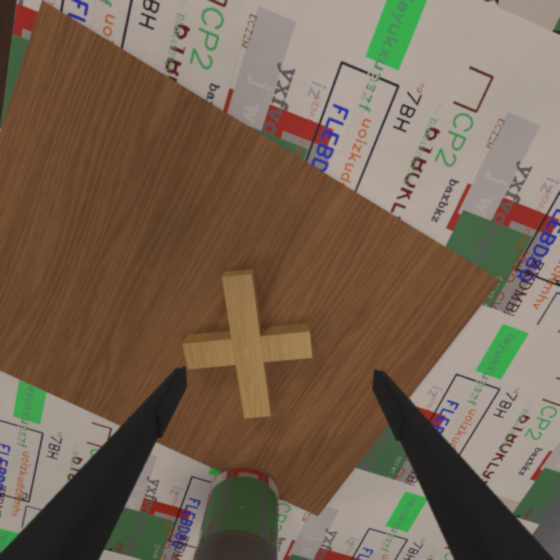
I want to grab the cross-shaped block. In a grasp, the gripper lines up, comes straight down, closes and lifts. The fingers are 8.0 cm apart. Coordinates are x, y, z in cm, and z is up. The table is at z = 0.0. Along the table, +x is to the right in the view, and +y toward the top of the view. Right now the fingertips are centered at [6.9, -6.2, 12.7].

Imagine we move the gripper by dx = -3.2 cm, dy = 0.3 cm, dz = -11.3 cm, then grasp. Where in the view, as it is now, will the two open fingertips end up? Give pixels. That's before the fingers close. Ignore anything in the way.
[187, 292] and [291, 293]

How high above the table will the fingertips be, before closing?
1.4 cm

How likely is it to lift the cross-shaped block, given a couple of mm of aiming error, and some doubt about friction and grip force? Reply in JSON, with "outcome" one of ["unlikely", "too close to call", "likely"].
{"outcome": "likely"}

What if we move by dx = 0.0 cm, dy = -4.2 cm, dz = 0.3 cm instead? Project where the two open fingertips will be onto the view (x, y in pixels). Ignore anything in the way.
[192, 462] and [367, 464]

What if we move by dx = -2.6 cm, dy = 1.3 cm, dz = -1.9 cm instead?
[142, 330] and [309, 332]

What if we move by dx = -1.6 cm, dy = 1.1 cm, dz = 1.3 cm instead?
[134, 369] and [343, 372]

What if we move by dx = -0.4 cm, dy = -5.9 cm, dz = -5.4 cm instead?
[211, 412] and [336, 414]
